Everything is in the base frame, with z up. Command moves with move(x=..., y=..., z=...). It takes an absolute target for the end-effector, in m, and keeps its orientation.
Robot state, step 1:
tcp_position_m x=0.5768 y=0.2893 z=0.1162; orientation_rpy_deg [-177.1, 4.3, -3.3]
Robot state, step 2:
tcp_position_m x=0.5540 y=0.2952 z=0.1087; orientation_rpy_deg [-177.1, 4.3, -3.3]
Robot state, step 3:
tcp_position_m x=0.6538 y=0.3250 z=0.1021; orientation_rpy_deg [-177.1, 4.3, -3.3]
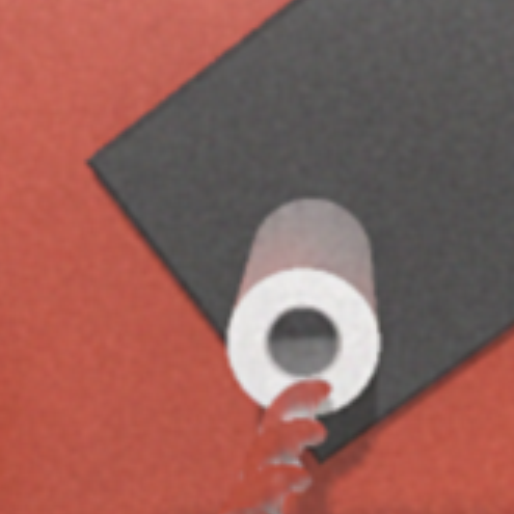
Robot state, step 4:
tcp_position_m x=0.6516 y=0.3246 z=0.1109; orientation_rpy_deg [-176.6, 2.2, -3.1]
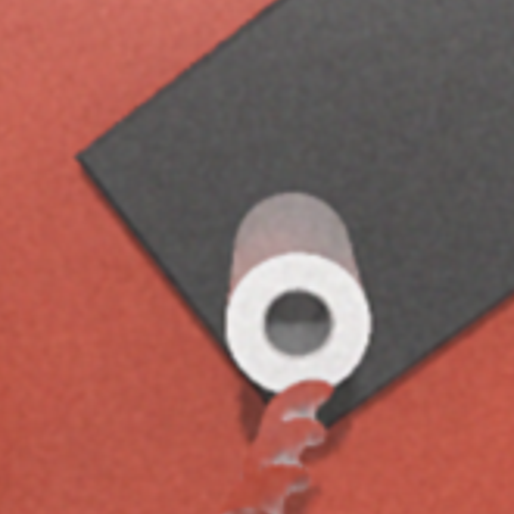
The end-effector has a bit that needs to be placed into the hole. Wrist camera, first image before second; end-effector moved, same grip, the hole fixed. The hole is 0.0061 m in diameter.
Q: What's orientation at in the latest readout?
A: [-176.6, 2.2, -3.1]
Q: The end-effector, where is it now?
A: x=0.6516 y=0.3246 z=0.1109
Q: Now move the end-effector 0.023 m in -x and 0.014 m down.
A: move(x=0.6286, y=0.3246, z=0.0969)
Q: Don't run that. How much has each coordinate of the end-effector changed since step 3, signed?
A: x=-0.0022 y=-0.0004 z=0.0088
